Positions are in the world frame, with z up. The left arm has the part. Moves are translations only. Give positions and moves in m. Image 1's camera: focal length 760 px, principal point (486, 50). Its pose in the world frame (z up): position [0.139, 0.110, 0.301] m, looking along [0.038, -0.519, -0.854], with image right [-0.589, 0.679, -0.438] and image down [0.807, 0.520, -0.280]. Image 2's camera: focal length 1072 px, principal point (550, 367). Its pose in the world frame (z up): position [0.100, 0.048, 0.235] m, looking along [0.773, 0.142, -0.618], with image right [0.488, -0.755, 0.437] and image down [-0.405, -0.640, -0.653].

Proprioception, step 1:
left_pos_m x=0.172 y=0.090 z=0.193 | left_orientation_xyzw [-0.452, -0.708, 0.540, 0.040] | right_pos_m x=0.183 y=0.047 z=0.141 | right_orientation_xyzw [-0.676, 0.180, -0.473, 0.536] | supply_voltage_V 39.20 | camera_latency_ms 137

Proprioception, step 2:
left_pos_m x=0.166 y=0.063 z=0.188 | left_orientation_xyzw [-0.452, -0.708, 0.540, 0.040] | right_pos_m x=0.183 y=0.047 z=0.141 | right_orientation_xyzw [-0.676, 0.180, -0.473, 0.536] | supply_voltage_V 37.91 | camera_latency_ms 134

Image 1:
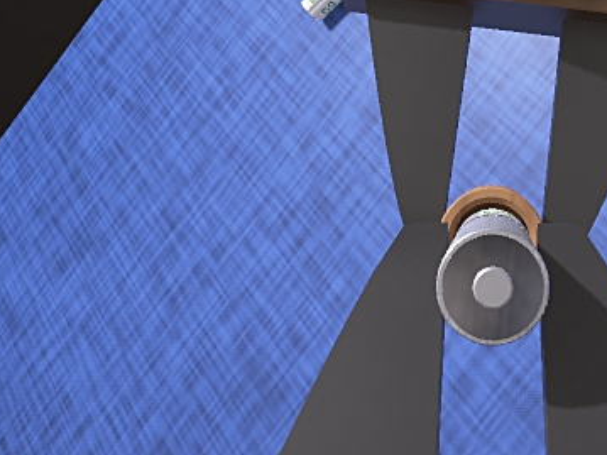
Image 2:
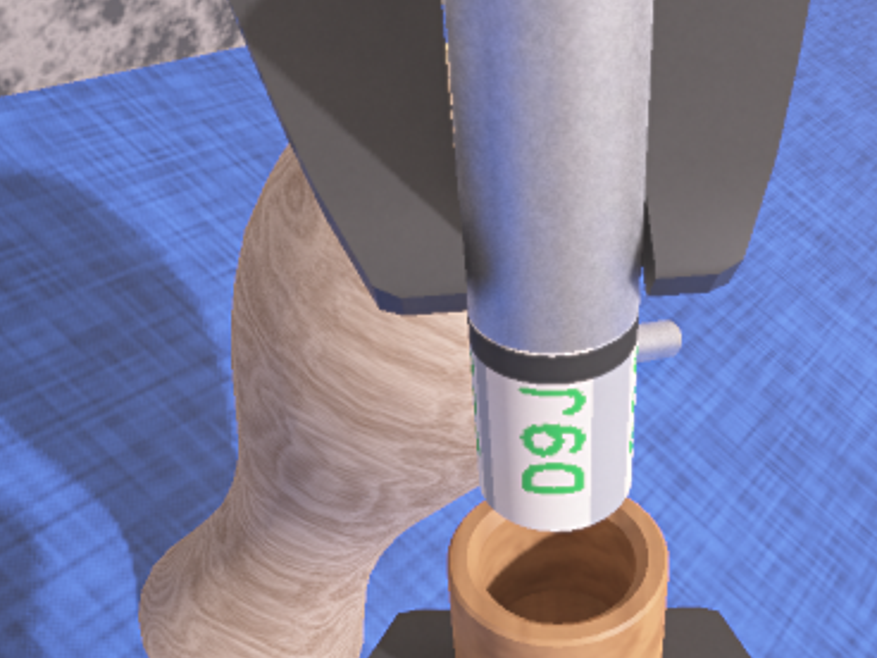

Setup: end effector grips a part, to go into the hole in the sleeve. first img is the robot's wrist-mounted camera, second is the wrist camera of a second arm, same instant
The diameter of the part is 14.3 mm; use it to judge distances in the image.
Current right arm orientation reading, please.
[-0.676, 0.180, -0.473, 0.536]

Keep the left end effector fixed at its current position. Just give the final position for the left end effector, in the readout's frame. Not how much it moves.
x=0.166 y=0.063 z=0.188

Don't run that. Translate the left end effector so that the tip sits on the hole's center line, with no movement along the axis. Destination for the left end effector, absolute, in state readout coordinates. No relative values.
x=0.166 y=0.063 z=0.188

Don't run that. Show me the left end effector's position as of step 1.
x=0.172 y=0.090 z=0.193
